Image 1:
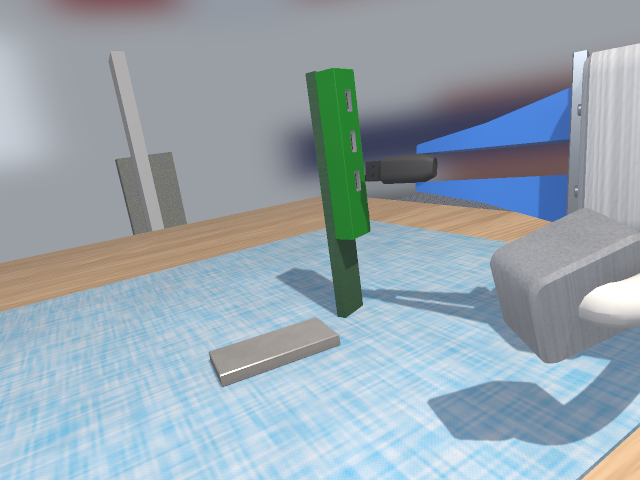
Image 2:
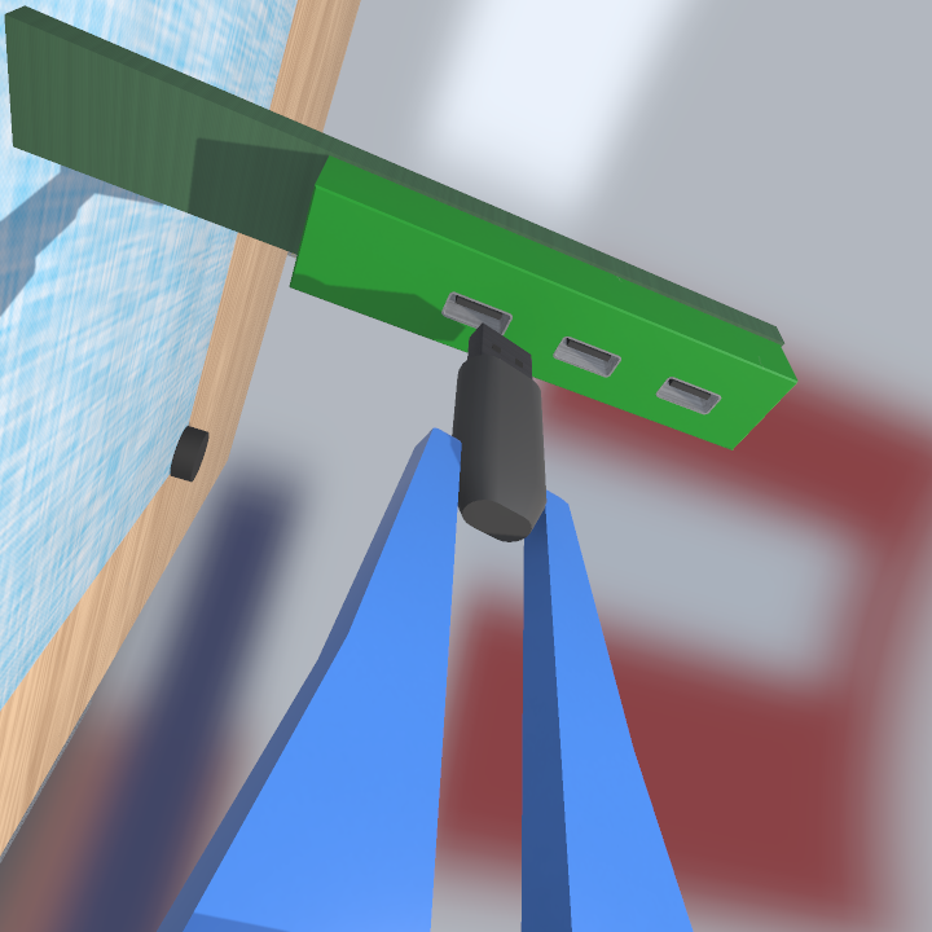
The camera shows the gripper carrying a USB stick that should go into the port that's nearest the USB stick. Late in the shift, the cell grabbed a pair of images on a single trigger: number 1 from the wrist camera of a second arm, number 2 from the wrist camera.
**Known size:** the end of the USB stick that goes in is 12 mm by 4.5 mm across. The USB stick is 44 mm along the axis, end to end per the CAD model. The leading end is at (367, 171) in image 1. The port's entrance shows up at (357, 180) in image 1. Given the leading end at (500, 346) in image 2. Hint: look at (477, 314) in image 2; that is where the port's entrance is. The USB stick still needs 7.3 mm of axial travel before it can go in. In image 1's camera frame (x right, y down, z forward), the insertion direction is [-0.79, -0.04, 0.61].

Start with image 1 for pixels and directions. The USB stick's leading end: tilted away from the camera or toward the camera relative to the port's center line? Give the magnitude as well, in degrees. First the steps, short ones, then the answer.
If it were straight, the USB stick would be seen about 59° from end-on
It's seen about 59° from end-on
Its back end leans 59 - 59 = 0°
Answer: 0°
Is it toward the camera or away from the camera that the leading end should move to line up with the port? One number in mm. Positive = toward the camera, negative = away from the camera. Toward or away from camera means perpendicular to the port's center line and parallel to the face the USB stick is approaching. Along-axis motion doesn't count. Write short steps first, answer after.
Image 1: leading end at (367, 171), port at (357, 180)
Image 2: leading end at (500, 346), port at (477, 314)
Let g be the gap along the axis, d the offset away from image 1's camera, and s the offset downward in image 1
s ≈ -5.2 mm
In image 1 it looks 5.9 mm out along the axis: 0.84 g + 0.54 d + 0.01 s = 5.9
In image 2 it looks 4.9 mm across the axis (right is positive): -0.45 d - 0.9 s = 4.9
Solving: g = 7.4 mm, d = -0.5 mm
Answer: -0.5
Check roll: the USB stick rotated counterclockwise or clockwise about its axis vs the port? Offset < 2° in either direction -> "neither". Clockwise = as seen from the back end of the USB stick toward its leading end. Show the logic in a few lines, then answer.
Across its leading end, its midline runs from (366, 181) to (367, 162)
Matched to the port, that would run from (368, 181) to (365, 162)
So it's rolled about 14° clockwise
Answer: clockwise
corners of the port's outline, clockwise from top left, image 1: (354, 171), (358, 170), (360, 189), (356, 191)
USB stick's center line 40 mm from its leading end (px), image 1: (427, 167)
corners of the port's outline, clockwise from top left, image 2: (452, 293), (511, 316), (500, 335), (442, 313)
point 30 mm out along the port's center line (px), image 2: (470, 412)
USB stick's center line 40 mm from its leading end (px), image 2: (497, 499)
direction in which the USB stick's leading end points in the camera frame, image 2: [0.05, -0.70, 0.71]
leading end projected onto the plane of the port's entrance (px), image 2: (500, 325)
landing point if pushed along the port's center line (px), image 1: (357, 172)
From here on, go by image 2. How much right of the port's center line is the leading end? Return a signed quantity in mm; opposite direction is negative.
+4.8
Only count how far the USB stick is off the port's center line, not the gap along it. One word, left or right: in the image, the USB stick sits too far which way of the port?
right
